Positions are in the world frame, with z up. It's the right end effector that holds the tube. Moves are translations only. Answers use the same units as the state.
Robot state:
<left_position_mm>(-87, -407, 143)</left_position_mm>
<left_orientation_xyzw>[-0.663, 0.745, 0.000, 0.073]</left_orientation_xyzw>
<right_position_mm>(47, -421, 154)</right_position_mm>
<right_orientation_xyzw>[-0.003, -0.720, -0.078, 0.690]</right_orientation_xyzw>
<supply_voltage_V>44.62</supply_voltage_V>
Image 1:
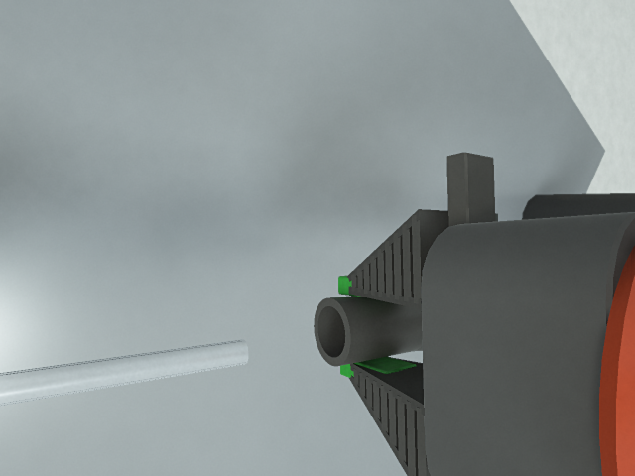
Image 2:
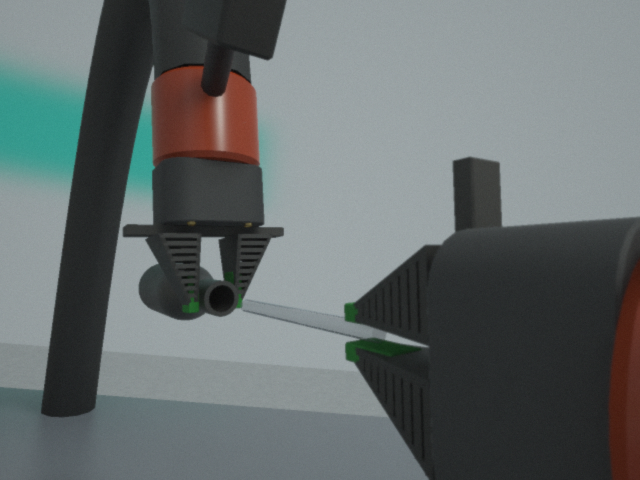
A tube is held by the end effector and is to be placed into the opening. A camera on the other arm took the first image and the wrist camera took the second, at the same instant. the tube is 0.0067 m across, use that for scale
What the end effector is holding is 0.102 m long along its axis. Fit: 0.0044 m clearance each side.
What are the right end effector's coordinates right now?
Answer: (47, -421, 154)
